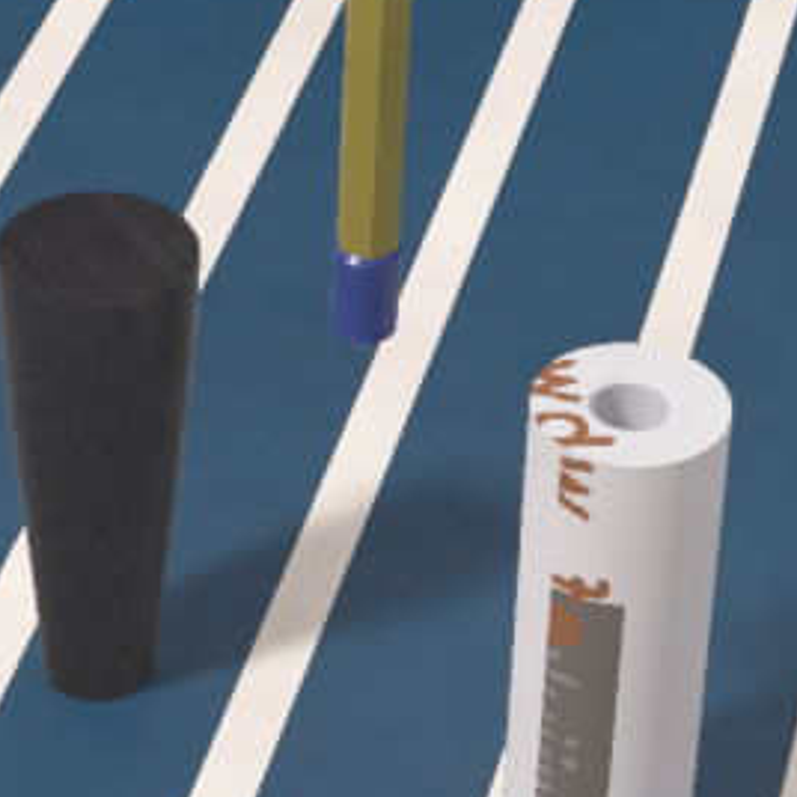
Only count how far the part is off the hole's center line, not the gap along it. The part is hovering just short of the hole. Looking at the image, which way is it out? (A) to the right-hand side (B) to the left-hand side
B
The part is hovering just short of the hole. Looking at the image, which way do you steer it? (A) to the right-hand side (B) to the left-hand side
A
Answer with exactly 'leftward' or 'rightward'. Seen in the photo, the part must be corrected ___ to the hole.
rightward
